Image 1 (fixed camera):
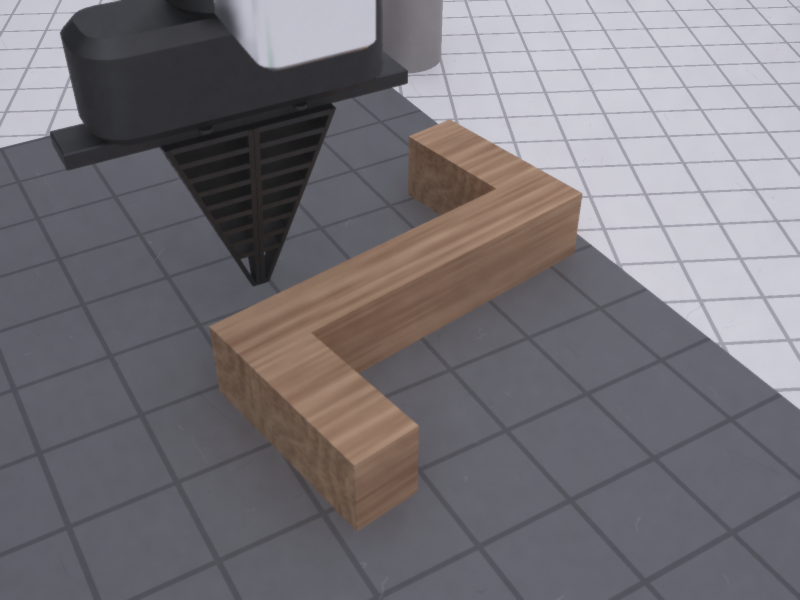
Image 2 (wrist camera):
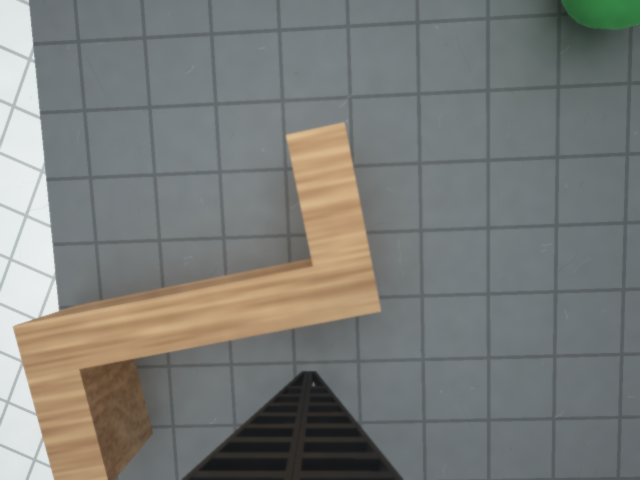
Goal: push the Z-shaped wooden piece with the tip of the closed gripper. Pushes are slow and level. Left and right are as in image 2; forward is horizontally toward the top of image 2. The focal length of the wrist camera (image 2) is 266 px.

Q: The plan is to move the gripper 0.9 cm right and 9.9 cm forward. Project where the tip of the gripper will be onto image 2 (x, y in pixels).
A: (327, 180)

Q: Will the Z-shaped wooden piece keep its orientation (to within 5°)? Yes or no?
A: No

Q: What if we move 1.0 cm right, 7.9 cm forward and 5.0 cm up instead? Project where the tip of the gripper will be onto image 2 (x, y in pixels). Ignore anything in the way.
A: (330, 221)
